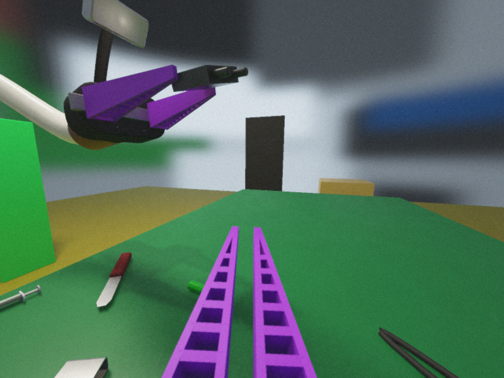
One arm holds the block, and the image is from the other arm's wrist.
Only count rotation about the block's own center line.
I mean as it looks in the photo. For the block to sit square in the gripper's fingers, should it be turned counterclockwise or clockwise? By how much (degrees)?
Clockwise, 18 degrees
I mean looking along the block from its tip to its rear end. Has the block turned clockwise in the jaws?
No
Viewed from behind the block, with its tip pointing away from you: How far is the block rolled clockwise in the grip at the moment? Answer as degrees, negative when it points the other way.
18
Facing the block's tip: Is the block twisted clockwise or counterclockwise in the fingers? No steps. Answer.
Counterclockwise
